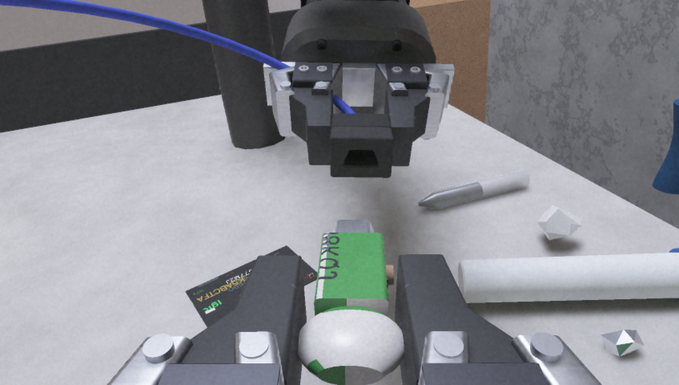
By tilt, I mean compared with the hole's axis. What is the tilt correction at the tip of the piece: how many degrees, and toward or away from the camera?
2° toward the camera

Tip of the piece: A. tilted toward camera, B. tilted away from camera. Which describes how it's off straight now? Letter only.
B

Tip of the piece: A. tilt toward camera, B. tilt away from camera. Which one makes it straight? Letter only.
A

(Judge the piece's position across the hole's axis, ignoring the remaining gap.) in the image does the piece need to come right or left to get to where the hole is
right

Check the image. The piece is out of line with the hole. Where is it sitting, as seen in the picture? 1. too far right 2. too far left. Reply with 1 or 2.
2

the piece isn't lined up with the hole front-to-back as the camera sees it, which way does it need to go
back, away from the camera

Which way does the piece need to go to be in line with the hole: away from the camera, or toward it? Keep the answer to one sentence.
It needs to go away from the camera.
